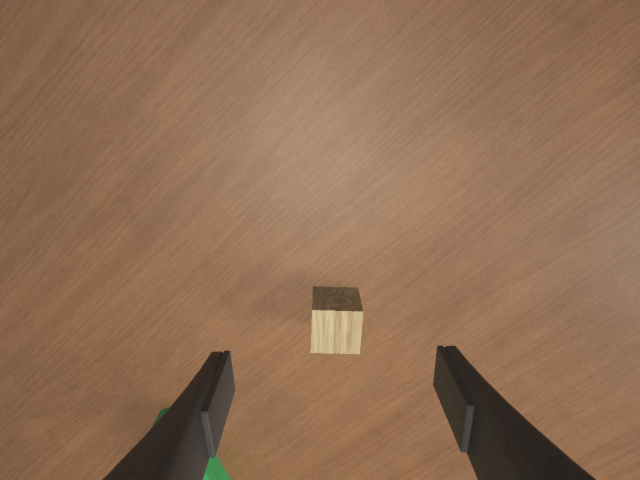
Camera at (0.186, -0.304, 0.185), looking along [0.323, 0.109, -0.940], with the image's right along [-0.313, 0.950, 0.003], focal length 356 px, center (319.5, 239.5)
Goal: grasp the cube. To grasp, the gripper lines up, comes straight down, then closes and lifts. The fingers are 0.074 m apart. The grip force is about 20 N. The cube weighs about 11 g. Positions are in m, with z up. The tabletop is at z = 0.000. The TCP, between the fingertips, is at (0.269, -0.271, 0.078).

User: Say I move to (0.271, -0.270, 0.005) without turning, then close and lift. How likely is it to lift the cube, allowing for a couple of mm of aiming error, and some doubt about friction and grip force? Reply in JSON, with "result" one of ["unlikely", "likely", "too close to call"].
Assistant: {"result": "too close to call"}
